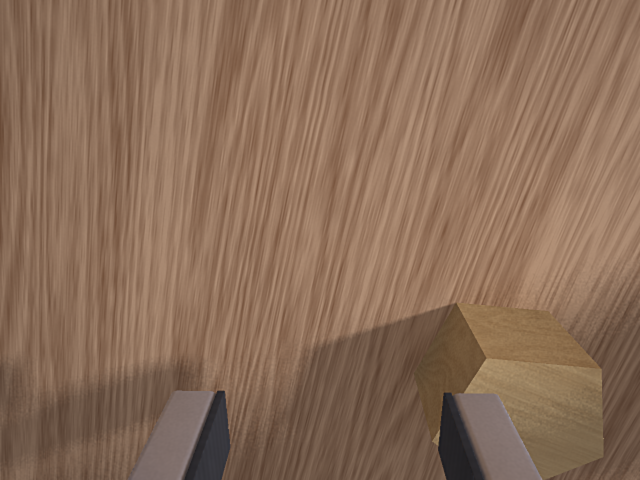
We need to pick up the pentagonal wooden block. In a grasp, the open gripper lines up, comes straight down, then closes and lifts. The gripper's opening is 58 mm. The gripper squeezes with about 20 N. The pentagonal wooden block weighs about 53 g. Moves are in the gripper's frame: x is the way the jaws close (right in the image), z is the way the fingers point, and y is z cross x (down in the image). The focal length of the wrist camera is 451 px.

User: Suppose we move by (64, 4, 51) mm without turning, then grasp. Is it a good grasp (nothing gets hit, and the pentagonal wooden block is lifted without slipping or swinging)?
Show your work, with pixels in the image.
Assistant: Open fingertips: (426, 334) and (580, 334)
Their height above the table: 11 mm
Way in: clear.
The fingers overlap it by 27 mm from their tips.
Width at the pads: 46 mm
Once gripped, the pads press on it about 20° from head-on.
Weight: about 53 g
Center of mass: (504, 390), 20 mm horizontally from the middle of where it's gripped
The pads can hold that.
Answer: Yes.

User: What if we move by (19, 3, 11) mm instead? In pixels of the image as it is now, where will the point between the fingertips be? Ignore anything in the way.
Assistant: (396, 403)

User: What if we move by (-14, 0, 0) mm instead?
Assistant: (282, 419)
